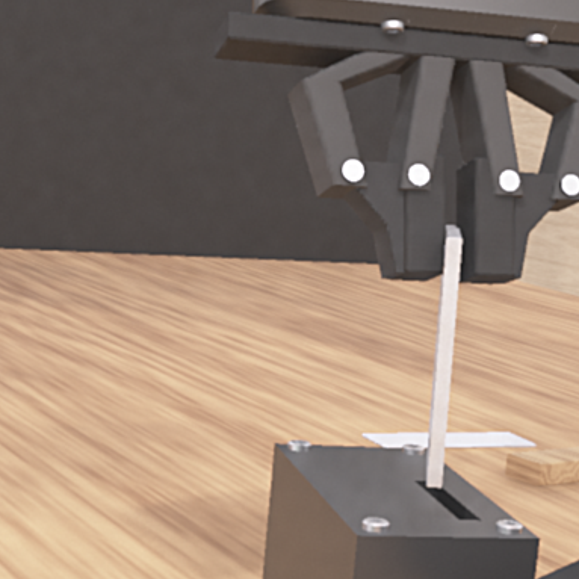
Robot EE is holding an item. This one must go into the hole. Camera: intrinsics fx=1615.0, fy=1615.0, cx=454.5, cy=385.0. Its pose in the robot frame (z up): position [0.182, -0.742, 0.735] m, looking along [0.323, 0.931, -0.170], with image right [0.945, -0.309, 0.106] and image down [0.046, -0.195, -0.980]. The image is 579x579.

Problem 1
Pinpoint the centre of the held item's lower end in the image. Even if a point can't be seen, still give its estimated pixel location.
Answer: (433, 470)
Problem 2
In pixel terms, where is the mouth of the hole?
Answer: (446, 499)
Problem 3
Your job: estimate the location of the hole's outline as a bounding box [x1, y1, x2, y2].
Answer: [414, 480, 481, 520]
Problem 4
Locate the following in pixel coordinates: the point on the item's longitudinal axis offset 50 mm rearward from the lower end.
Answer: (451, 255)
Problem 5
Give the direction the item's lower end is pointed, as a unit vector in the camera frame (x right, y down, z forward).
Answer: [-0.08, 0.98, 0.17]
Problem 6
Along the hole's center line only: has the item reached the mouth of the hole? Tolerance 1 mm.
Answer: No
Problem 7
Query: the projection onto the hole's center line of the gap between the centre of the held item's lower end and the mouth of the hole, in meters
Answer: 0.009 m
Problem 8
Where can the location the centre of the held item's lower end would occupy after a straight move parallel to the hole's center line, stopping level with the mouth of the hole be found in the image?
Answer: (429, 507)
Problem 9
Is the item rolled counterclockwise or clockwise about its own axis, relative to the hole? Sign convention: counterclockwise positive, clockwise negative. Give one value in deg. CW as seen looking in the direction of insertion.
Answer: -17
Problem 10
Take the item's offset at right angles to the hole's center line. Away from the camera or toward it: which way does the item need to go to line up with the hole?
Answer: away
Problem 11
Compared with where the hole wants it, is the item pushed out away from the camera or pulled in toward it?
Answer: Pulled in
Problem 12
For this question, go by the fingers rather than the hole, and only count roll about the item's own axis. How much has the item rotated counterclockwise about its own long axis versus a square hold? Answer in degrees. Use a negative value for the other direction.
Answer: -17
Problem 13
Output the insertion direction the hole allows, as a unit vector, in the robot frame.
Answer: [0.00, 0.00, -1.00]
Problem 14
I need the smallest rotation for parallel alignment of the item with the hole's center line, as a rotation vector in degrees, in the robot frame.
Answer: [0, 1, 0]
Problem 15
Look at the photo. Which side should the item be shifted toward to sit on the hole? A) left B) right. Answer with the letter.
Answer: B
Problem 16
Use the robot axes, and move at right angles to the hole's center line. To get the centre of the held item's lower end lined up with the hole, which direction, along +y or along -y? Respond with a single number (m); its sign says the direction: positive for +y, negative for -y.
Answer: +0.007
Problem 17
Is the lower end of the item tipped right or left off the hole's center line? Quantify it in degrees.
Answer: Right, 1°
